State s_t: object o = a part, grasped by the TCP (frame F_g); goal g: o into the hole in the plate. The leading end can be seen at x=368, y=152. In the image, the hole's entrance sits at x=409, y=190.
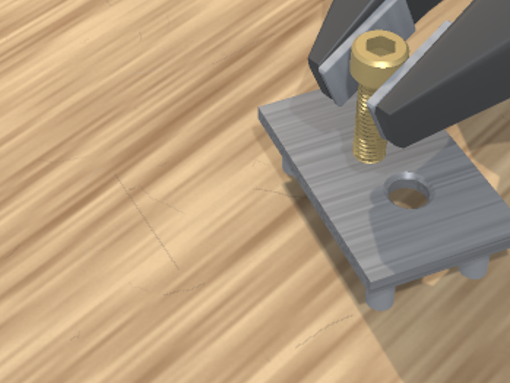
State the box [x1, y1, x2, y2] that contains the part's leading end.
[352, 141, 385, 164]
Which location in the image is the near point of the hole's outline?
x=407, y=205
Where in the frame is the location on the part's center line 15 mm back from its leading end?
x=375, y=91
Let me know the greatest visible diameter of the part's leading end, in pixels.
33
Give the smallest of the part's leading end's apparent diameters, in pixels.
23
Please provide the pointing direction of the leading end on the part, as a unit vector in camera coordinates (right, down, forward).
[0.07, 0.75, 0.66]
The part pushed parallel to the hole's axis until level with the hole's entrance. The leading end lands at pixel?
x=366, y=177
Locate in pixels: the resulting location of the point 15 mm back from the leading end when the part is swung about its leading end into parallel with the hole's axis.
x=374, y=90
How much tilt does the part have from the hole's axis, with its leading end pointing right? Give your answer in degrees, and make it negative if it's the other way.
-1
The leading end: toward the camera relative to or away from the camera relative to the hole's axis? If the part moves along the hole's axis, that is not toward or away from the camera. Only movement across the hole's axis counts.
Away
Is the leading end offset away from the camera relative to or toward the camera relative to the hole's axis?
Away
